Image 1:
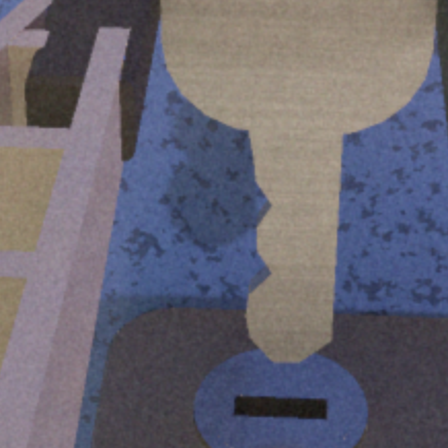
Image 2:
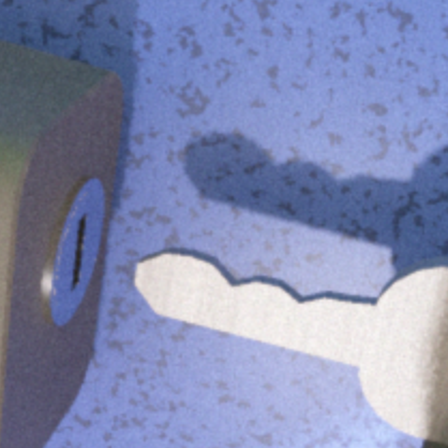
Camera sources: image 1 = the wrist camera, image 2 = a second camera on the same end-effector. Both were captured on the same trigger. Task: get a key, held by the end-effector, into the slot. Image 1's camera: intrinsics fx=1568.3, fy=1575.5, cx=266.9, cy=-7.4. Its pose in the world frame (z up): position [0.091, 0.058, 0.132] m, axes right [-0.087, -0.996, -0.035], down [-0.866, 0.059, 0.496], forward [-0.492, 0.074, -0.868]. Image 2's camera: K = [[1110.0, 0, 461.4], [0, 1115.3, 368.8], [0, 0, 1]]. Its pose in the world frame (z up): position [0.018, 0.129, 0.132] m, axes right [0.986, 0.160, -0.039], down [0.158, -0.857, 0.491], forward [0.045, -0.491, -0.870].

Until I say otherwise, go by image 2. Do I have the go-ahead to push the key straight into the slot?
Yes. It's lined up and straight, so guide it straight in.
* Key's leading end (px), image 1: (285, 354)
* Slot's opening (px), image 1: (280, 407)
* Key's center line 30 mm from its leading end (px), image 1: (294, 98)
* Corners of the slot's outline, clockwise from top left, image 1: (234, 395), (327, 399), (327, 420), (233, 416)
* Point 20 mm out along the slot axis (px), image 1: (286, 250)
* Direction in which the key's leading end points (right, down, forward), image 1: [-0.02, 0.87, 0.50]
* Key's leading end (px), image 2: (138, 270)
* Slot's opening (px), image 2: (78, 252)
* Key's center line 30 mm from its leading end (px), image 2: (389, 336)
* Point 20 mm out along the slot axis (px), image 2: (248, 297)
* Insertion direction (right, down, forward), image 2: [-0.96, -0.25, -0.10]
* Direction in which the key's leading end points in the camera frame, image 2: [-0.96, -0.25, -0.09]
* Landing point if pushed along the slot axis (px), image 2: (78, 254)
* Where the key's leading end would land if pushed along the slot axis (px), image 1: (283, 407)
